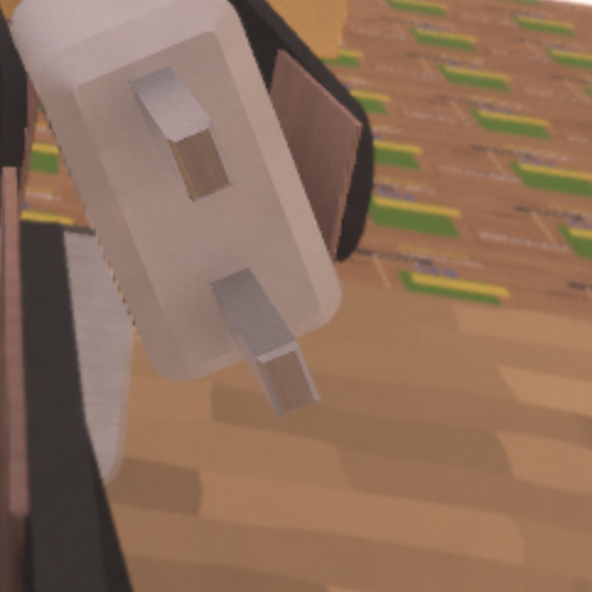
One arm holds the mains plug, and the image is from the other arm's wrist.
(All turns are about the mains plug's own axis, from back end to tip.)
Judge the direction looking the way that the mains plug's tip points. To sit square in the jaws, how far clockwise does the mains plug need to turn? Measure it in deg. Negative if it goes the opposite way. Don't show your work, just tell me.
-30
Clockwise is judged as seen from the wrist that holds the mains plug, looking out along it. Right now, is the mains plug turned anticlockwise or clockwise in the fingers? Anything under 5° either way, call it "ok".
Clockwise
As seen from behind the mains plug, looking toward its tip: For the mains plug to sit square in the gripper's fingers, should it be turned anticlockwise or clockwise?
Anticlockwise
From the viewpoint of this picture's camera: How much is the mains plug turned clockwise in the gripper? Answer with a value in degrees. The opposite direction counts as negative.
-30
